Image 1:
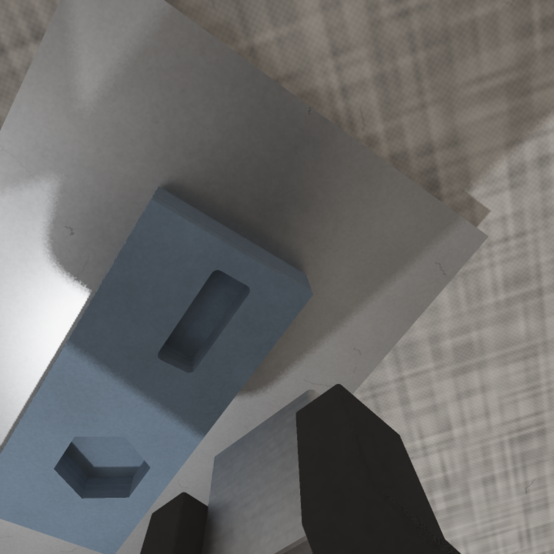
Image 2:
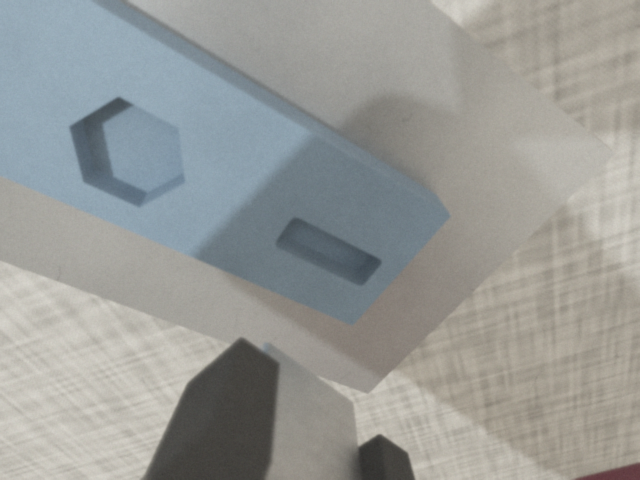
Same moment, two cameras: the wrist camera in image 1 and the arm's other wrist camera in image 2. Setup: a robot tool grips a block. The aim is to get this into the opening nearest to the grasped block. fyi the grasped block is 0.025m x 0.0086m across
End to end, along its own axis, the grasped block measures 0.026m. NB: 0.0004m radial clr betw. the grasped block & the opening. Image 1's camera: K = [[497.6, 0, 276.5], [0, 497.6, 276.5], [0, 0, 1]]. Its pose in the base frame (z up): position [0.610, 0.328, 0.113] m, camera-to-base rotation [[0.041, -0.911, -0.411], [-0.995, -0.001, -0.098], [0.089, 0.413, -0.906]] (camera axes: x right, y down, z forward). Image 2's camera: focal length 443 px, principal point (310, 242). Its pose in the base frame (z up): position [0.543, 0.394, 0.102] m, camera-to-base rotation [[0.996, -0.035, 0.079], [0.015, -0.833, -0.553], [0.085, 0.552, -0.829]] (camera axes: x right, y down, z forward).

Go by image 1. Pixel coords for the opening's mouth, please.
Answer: (202, 323)
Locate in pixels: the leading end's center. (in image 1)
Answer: (275, 435)
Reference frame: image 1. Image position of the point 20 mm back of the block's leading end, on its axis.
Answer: (276, 538)
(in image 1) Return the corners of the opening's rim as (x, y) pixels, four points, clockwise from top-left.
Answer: (215, 267), (252, 288), (191, 374), (155, 357)
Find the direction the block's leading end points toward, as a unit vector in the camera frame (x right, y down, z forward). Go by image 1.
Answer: [0.00, -0.48, 0.87]
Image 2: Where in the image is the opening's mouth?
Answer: (329, 253)
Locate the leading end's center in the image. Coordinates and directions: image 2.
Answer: (298, 383)
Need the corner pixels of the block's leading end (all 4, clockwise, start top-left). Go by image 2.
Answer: (238, 362), (267, 339), (355, 402), (326, 422)
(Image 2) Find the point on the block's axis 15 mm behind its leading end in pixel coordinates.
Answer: (297, 448)
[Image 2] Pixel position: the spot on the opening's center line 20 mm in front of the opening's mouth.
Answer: (342, 311)
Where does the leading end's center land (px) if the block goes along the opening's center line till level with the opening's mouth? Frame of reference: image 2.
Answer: (292, 300)
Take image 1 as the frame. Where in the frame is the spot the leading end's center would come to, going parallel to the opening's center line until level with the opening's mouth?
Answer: (266, 357)
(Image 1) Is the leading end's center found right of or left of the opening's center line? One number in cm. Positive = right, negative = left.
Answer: 1.40
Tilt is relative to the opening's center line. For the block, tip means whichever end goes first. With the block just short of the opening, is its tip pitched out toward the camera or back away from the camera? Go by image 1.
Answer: Out toward the camera
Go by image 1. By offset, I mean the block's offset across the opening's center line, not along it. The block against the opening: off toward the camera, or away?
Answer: away
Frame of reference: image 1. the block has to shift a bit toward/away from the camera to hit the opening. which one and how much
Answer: toward, 9.3 mm
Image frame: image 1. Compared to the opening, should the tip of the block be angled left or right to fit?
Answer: Left.
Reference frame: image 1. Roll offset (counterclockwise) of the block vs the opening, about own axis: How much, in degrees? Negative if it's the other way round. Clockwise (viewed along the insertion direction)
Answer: -12
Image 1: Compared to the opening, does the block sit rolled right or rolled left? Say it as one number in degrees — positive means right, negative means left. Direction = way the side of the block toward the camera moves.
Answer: 12
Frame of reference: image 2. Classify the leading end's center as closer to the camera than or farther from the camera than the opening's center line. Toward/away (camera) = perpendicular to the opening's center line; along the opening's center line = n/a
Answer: Farther
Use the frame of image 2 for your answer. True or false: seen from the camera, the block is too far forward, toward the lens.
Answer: False
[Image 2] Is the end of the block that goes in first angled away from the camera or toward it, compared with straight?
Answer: away
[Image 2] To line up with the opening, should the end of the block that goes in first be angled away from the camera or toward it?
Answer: toward
